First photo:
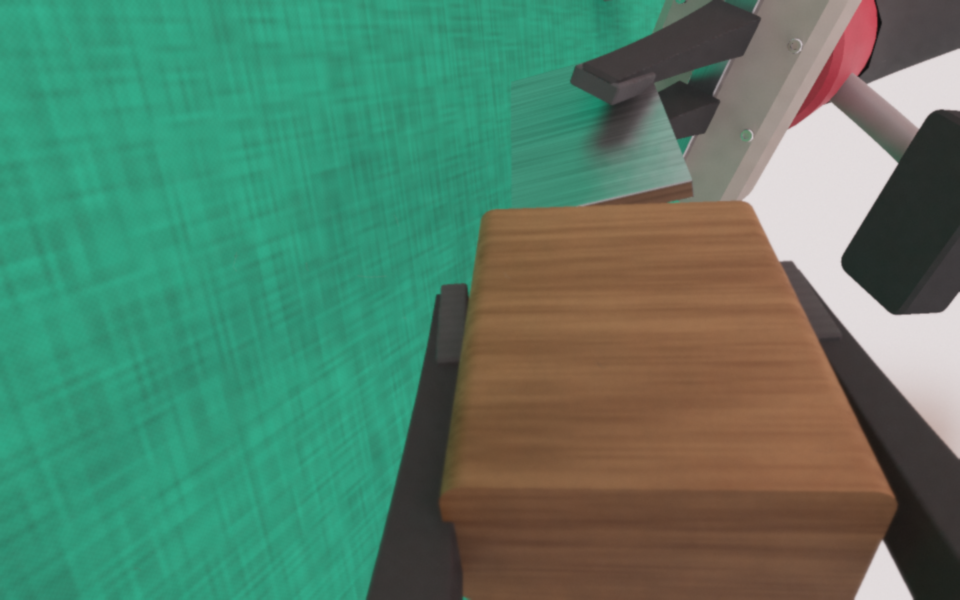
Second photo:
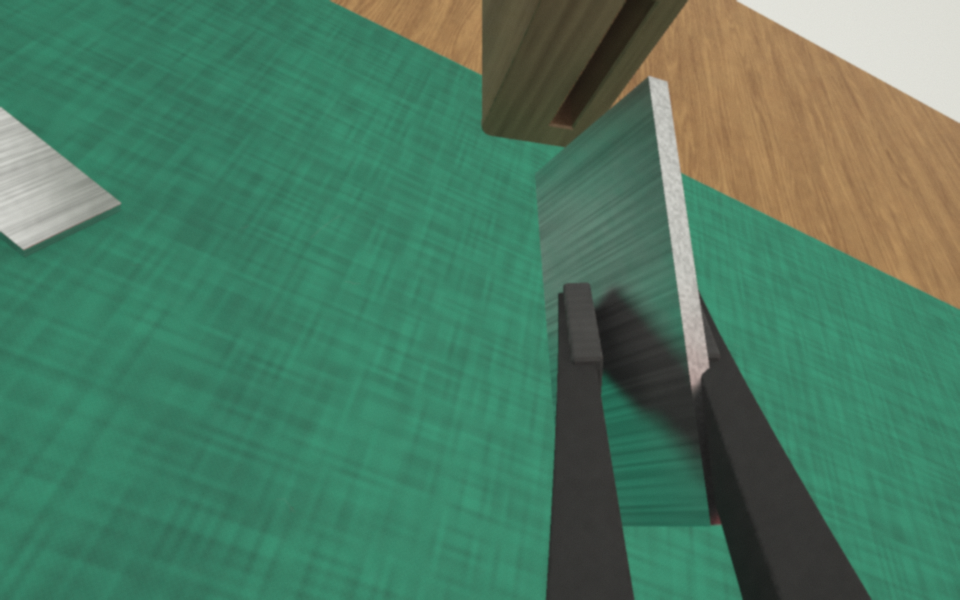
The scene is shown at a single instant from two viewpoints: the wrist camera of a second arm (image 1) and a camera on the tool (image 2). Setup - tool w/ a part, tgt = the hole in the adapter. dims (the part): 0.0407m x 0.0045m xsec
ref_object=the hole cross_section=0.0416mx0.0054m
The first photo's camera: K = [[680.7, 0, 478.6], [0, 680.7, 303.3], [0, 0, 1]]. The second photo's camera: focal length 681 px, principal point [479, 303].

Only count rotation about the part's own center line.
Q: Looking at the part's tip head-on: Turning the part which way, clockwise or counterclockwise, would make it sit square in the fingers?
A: Clockwise

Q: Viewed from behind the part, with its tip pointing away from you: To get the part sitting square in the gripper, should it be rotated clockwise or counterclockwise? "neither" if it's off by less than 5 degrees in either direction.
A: Counterclockwise

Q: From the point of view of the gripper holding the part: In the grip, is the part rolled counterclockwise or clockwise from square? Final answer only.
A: Clockwise

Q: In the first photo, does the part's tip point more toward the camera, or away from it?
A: Toward

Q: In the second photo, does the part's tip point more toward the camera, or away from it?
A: Away

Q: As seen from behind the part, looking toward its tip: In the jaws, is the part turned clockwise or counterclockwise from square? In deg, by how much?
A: 30.7 degrees clockwise
